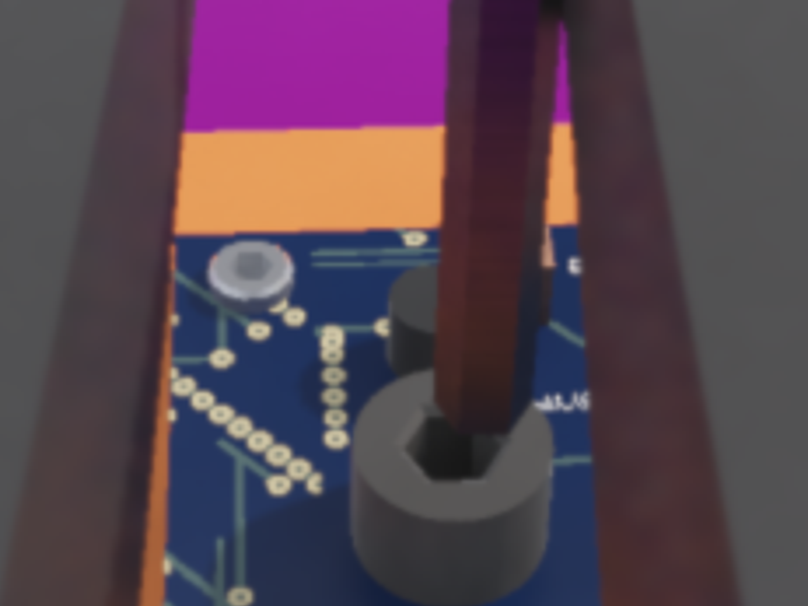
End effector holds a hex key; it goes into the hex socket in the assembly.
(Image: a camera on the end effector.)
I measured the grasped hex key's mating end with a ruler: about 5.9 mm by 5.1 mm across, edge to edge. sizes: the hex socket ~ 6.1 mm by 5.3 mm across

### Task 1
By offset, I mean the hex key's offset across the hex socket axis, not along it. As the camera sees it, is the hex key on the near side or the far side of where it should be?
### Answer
the near side
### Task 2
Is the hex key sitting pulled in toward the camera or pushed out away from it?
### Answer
Pulled in toward the camera, 3 mm.
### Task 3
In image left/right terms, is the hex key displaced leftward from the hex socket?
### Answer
No
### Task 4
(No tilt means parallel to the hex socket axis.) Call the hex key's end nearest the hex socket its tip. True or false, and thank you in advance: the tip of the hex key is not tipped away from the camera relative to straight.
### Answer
False
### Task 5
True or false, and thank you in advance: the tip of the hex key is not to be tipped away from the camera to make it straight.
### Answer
True
